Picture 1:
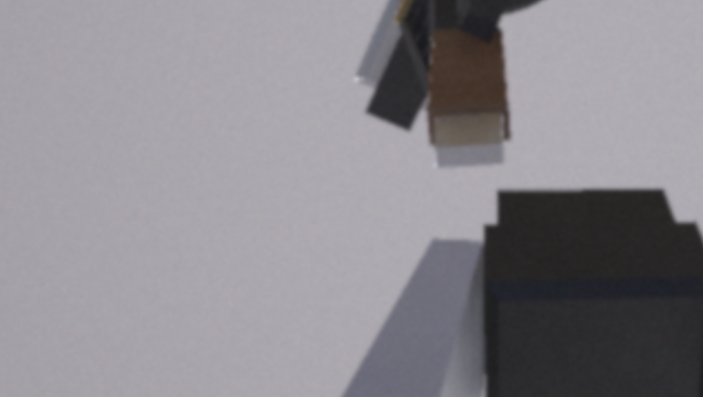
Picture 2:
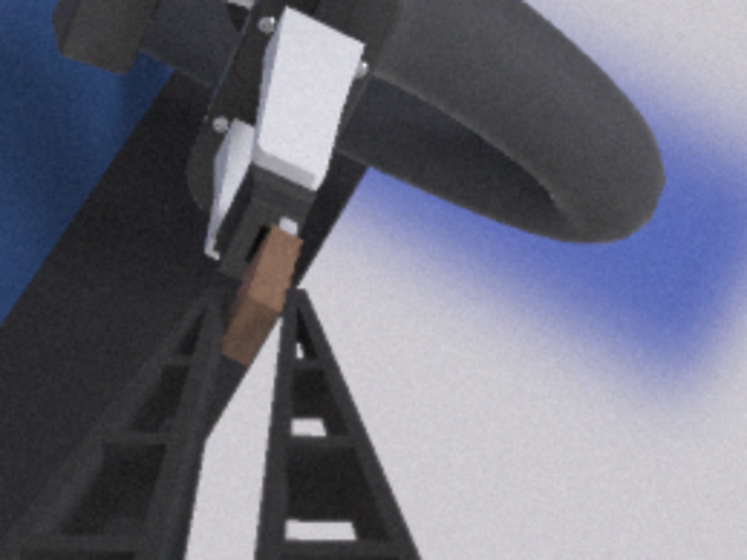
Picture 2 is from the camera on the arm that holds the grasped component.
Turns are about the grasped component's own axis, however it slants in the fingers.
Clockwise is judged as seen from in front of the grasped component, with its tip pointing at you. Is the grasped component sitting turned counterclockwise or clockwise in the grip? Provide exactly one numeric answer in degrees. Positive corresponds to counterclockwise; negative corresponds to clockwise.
29
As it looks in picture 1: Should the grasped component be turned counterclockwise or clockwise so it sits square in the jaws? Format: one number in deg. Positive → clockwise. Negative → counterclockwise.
29
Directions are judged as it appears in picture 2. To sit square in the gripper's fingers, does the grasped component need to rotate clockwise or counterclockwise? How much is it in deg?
counterclockwise, 29°
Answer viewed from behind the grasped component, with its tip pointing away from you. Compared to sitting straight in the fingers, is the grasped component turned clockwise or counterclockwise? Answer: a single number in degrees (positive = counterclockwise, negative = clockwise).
-29
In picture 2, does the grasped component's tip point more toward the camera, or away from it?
away
